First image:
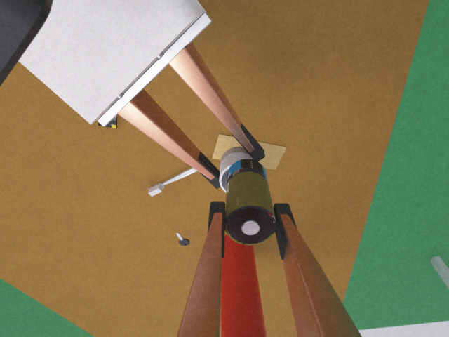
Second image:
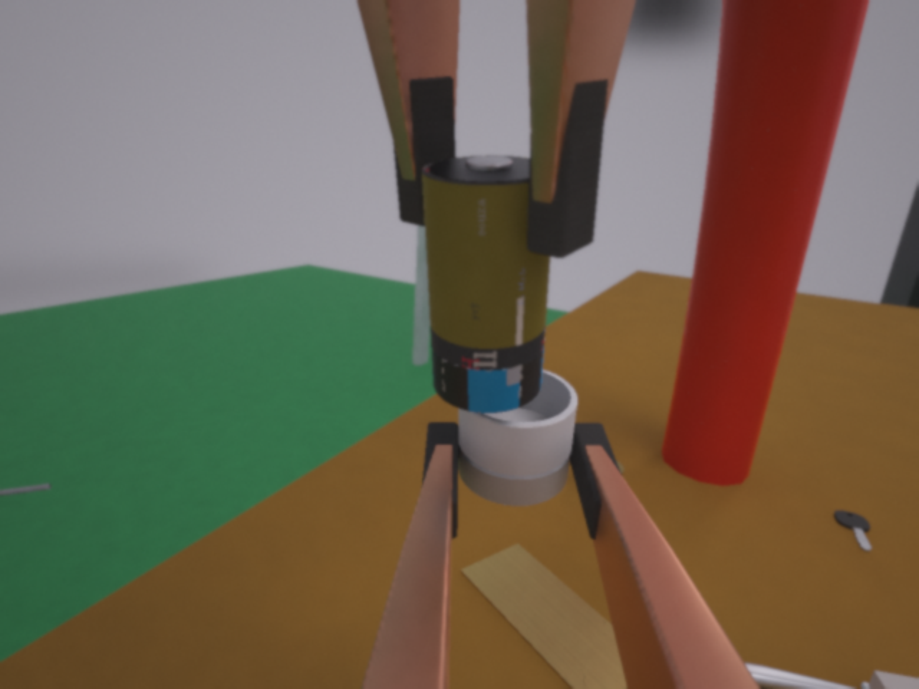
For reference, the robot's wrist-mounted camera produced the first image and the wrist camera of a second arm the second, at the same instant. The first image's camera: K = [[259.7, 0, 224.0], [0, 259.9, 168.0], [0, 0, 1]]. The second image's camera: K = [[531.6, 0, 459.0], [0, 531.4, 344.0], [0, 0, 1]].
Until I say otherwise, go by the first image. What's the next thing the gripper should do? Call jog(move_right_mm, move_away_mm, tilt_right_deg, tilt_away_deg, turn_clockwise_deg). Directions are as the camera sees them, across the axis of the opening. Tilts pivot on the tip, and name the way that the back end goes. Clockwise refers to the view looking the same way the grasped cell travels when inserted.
jog(-4.6, 7.7, 1, 4, 0)
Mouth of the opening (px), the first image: (240, 181)
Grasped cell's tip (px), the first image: (246, 175)
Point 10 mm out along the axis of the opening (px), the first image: (240, 189)
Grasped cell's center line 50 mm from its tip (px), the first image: (250, 226)
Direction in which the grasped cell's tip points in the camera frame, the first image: [0.03, -0.49, 0.87]
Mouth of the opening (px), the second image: (517, 392)
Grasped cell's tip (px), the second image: (486, 381)
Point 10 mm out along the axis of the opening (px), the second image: (520, 357)
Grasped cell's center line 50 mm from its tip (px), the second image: (489, 167)
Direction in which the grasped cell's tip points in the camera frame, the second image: [0.02, 0.86, 0.50]
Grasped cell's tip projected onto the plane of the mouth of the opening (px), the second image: (486, 400)
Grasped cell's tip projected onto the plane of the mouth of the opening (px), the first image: (246, 171)
